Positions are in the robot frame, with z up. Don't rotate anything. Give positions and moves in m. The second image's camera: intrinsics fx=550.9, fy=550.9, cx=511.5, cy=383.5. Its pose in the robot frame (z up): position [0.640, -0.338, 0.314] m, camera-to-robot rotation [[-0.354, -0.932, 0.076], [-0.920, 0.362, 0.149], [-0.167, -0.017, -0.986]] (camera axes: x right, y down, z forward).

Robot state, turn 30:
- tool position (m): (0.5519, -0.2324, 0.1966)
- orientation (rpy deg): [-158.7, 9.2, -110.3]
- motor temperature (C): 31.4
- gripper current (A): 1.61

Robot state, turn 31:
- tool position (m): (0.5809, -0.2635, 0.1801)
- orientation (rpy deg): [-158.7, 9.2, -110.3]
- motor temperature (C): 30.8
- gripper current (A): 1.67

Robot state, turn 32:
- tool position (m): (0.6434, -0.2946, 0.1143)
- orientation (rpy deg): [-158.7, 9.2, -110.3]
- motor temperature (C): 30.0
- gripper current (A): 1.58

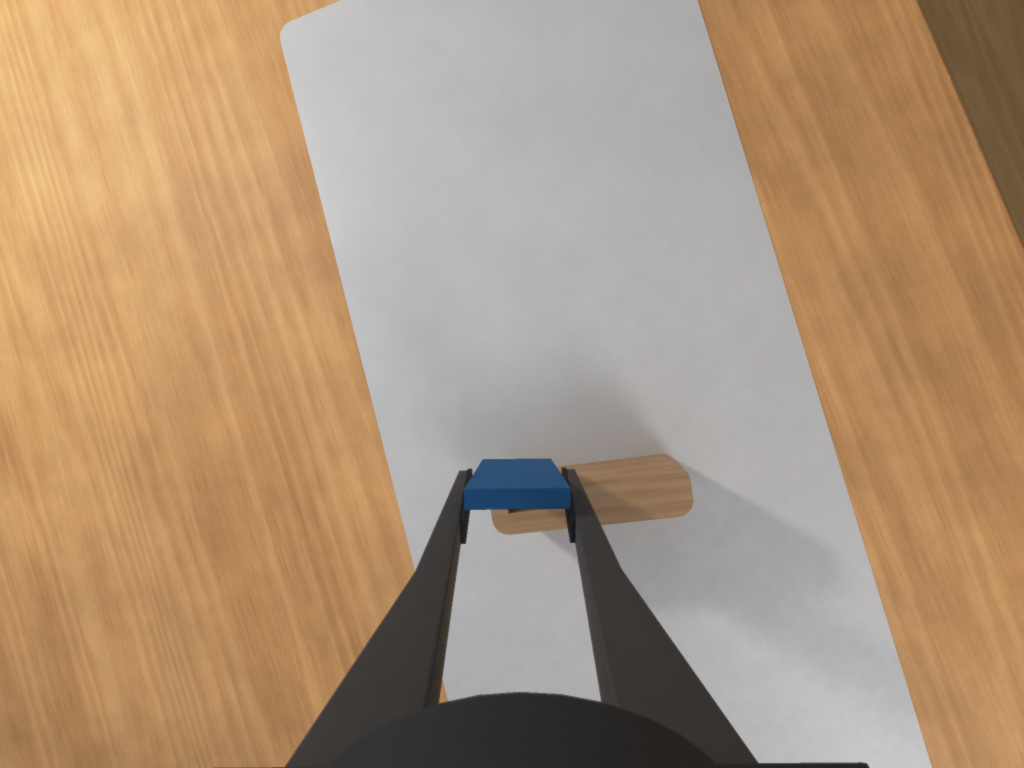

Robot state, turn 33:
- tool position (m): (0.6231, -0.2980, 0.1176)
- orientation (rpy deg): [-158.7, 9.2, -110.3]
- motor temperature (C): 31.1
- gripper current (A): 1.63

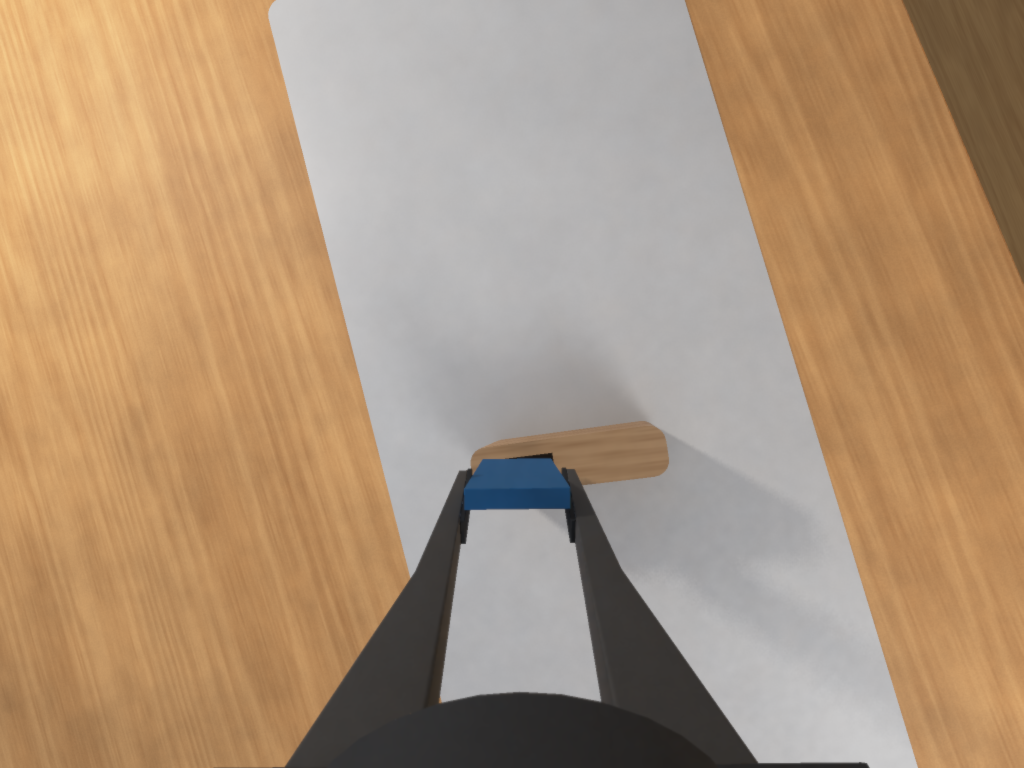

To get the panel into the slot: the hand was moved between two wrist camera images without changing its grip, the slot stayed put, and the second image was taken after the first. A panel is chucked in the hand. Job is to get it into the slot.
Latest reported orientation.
[-158.7, 9.2, -110.3]
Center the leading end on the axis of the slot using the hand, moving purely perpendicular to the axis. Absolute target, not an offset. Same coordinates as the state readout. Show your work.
Now at (0.6231, -0.2980, 0.1176)
Move by (-0.0008, 0.0005, 0.0000)
x: 0.6231 - 0.0008 = 0.6223
y: -0.2980 + 0.0005 = -0.2975
z: 0.1176 + 0.0000 = 0.1176
So: (0.6223, -0.2975, 0.1176)
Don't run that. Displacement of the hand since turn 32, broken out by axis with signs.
(-0.0203, -0.0034, 0.0033)
